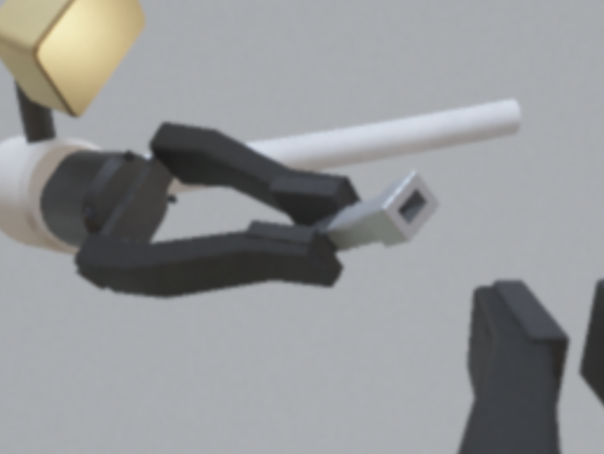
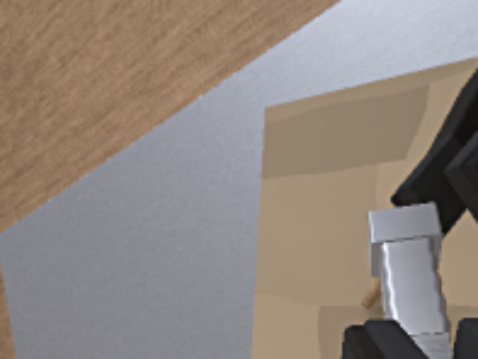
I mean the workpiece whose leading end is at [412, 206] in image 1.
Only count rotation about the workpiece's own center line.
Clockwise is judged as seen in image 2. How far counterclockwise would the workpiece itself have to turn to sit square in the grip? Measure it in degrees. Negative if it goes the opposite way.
-13
